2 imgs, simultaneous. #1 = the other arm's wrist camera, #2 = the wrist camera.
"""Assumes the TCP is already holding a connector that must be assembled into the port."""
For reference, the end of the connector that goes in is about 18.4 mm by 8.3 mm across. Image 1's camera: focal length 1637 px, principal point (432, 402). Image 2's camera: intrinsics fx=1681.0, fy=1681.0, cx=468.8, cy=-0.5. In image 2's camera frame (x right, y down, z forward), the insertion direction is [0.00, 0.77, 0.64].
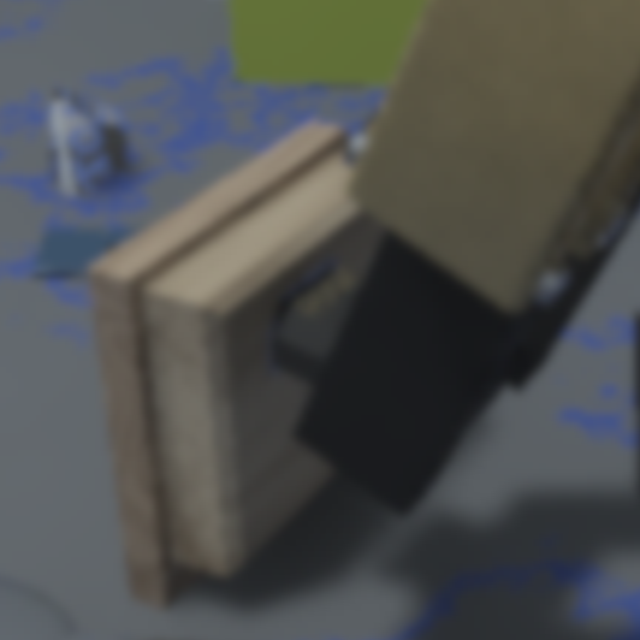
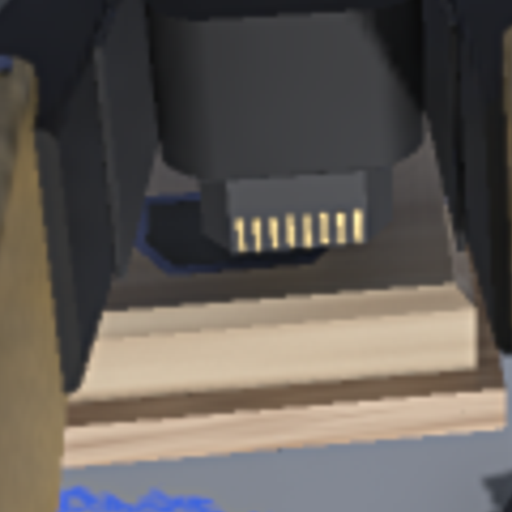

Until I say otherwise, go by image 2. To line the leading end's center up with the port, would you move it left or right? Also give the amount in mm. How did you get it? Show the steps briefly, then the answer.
Leading end at (298, 223), port at (240, 228)
Gap along the axis ≈ 4.2 mm
Pushed straight in, it lands at (301, 252)
Its miss has a component of 57.6 px right
Scale that way ≈ 10.08 px/mm
Offset = 57.6 / 10.08 = 5.7 mm
So: left, 5.7 mm

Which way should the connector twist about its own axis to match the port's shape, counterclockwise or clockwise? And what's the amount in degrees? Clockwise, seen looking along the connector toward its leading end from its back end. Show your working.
Across its leading end, its midline runs from (203, 230) to (392, 216)
Matched to the port, that would run from (203, 229) to (392, 217)
So it's rolled about 1° counterclockwise
So: clockwise, 1 deg

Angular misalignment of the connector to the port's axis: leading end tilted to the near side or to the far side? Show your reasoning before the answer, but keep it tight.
If it were straight, the connector would be seen about 43° from end-on
It's seen about 54° from end-on
Its back end leans 54 - 43 = 11° to the far side, so its leading end points to the near side
So: near side

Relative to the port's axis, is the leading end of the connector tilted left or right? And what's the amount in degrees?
left, 2 deg

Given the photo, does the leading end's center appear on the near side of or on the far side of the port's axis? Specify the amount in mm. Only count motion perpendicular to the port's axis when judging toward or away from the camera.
near side, 4.2 mm

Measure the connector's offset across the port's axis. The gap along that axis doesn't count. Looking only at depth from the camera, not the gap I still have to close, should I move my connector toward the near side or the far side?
Toward the far side.

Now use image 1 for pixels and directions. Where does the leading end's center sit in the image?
(311, 310)

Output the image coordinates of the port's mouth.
(308, 310)

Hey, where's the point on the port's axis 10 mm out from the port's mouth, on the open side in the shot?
(369, 325)

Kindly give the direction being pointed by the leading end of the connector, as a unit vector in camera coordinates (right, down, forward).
[-0.86, -0.41, 0.31]

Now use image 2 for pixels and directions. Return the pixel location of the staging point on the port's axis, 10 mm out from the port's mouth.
(232, 158)

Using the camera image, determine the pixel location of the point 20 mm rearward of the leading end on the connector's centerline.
(288, 47)

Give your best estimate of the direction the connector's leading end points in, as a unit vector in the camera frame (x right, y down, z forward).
[0.00, 0.88, 0.48]

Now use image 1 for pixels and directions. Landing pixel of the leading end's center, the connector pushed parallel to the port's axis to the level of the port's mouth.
(285, 304)
